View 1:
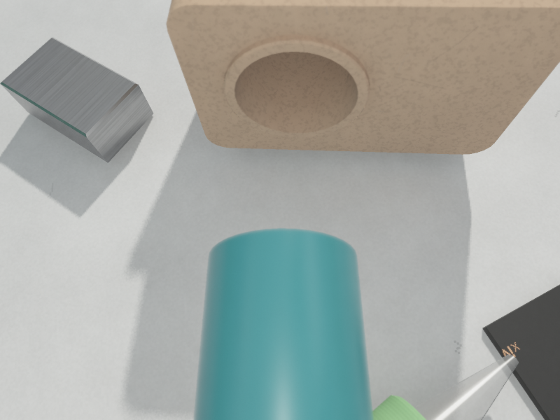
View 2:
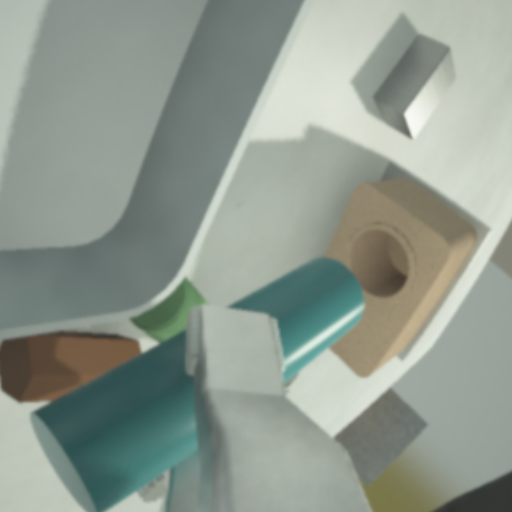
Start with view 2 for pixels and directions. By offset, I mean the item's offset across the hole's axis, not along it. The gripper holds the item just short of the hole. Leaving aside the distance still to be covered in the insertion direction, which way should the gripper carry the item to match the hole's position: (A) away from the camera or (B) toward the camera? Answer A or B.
A

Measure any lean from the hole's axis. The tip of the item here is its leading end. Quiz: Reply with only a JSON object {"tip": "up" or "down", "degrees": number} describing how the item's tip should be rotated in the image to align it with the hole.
{"tip": "down", "degrees": 7}

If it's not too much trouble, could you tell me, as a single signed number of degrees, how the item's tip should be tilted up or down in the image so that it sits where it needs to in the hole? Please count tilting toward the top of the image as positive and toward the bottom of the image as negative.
-7°

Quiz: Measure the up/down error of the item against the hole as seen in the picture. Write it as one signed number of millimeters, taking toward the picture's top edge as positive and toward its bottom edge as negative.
-2.9 mm

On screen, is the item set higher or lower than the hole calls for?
lower
